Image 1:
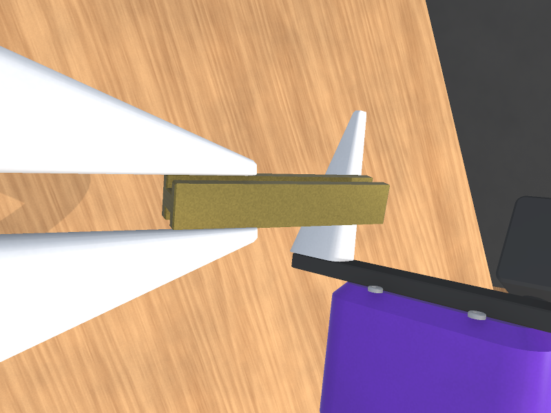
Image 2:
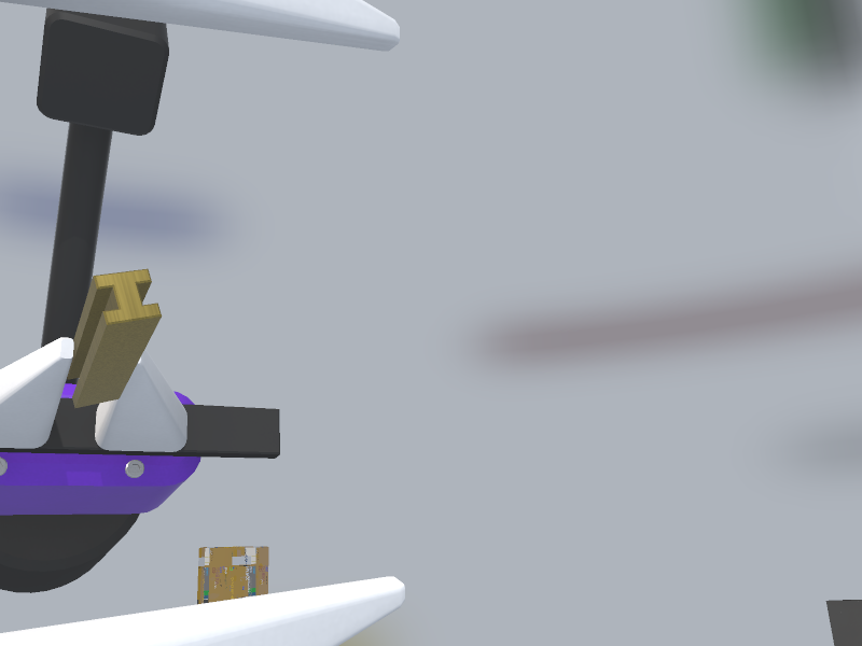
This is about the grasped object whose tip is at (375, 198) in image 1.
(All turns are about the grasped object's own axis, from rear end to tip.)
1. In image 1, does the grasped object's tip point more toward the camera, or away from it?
away

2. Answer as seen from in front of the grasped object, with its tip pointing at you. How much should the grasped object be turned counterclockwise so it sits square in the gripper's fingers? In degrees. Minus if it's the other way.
-16
